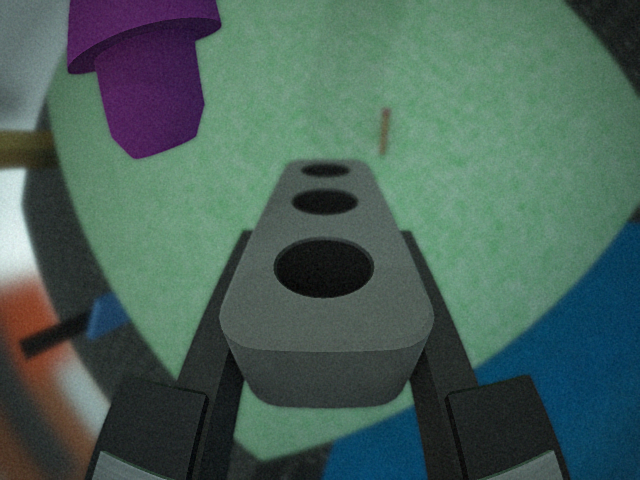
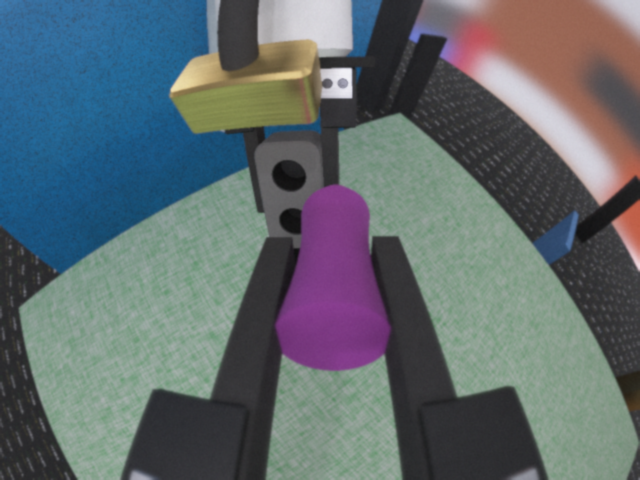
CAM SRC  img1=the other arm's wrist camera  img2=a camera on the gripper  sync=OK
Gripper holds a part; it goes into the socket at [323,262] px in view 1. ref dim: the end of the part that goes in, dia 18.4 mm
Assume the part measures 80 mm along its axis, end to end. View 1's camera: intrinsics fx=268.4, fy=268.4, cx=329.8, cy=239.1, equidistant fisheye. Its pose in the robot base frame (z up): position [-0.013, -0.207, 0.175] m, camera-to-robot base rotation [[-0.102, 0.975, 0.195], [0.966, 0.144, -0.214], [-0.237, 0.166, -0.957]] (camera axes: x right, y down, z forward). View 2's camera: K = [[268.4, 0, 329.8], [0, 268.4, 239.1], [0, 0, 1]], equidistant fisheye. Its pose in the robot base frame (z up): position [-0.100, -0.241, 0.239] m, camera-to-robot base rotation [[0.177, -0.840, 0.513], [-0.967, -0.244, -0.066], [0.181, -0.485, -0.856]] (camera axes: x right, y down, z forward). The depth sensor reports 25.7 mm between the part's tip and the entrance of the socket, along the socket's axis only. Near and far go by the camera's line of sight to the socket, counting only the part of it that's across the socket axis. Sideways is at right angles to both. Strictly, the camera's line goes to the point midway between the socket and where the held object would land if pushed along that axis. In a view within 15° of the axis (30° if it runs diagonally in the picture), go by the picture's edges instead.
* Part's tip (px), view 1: (164, 145)
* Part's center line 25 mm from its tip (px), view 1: (140, 17)
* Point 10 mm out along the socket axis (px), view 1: (323, 219)
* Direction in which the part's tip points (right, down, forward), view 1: [0.06, 0.81, 0.59]
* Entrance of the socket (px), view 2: (288, 176)
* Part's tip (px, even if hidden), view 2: (336, 198)
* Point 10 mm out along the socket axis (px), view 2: (284, 183)
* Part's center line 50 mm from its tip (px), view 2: (334, 264)
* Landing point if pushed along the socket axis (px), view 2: (339, 176)
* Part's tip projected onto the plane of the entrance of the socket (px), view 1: (192, 260)
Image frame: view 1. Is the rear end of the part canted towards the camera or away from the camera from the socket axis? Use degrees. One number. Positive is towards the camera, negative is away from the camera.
2.4
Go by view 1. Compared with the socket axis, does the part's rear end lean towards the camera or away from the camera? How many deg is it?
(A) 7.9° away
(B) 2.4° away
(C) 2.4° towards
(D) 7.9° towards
C
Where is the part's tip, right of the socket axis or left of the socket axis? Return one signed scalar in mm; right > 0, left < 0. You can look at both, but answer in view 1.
-27.5
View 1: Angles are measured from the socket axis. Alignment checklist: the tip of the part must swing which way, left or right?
left
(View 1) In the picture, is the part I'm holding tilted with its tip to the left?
No
